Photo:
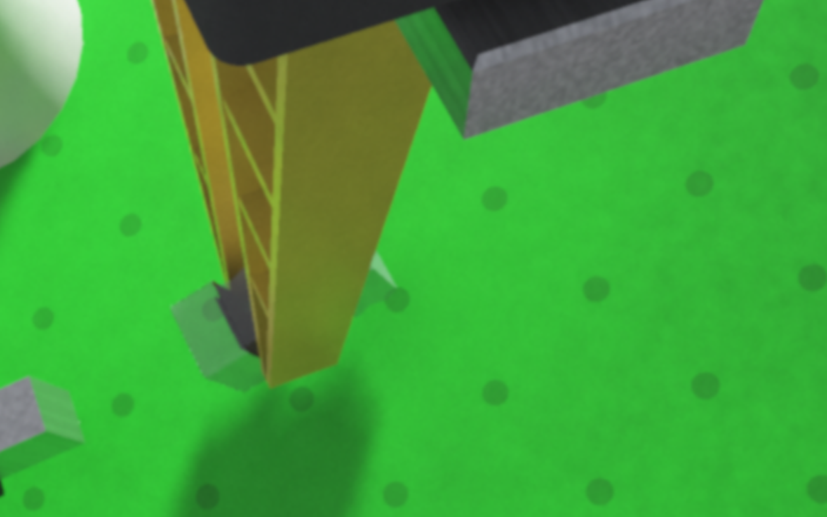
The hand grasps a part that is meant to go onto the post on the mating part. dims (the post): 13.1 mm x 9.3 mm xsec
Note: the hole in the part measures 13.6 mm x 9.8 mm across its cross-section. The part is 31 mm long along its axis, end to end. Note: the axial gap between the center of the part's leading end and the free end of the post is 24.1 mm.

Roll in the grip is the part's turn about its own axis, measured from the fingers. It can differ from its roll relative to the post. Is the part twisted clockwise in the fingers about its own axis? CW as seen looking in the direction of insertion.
no

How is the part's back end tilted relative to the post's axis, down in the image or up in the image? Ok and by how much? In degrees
7° up

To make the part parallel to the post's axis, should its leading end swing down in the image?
no

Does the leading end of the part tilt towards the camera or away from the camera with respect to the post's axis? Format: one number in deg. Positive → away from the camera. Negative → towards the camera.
0

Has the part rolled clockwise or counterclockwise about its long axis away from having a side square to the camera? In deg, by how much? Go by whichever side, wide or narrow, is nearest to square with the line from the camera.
20° clockwise

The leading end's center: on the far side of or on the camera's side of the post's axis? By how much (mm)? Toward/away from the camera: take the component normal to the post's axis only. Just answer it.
8.2 mm to the far side

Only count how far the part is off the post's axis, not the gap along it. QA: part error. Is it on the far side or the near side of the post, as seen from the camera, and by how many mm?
Far side, 8.2 mm
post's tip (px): [57, 410]
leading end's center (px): [207, 351]
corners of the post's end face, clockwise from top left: [28, 375], [68, 391], [85, 443], [45, 430]
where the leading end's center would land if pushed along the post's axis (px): [78, 408]
